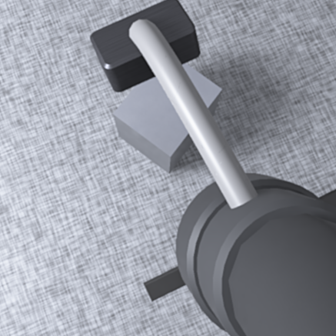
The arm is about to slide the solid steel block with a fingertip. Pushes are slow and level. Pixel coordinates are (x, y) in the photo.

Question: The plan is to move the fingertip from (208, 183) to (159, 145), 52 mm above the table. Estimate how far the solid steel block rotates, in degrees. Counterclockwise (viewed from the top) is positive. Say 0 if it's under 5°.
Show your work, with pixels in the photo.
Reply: In the photo, it goes mostly left.
The center of mass is at (167, 114).
The push's line passes below the center of mass.
Pushing left, below the center of mass, turns it clockwise.
Answer: -22
